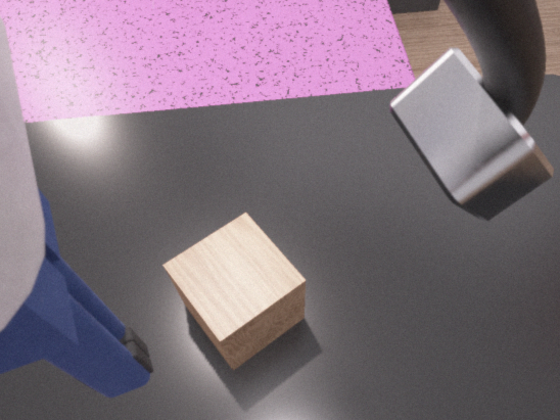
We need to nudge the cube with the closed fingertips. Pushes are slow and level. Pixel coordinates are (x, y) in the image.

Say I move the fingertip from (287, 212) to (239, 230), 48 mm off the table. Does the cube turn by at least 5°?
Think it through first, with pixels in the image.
In the image, it goes mostly left.
The center of mass is at (239, 293). Projected to the push's height, it's at (235, 276).
The push's line passes above the center of mass.
Pushing left, above the center of mass, turns it counterclockwise.
Answer: Yes
